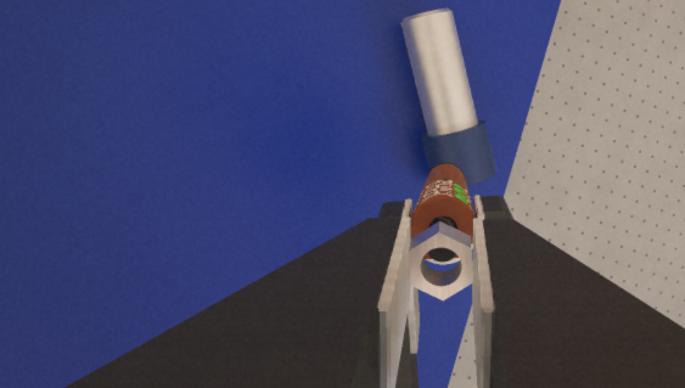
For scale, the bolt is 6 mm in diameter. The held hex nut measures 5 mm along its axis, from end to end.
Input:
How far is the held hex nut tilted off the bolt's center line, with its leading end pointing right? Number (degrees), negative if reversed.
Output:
0.7
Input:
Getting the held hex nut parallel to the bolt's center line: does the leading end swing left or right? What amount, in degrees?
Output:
Left, 0.7°
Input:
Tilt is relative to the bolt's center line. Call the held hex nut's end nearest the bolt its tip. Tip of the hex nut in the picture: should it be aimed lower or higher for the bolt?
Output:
lower
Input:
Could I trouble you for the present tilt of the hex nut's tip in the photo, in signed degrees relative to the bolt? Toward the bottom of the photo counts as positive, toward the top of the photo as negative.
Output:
-10.6°
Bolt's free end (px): (442, 245)
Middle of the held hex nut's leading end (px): (441, 253)
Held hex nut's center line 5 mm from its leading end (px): (441, 266)
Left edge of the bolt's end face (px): (425, 245)
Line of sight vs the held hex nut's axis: 23.6°
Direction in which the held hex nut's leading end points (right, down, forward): [0.01, -0.17, 0.99]
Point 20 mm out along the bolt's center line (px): (440, 277)
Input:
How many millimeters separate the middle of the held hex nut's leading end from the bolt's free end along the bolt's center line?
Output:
Unclear from nearly end-on: roughly 0 to 7 mm. A look from the side would settle it.
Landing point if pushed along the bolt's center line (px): (442, 246)
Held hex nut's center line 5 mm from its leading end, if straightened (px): (441, 260)
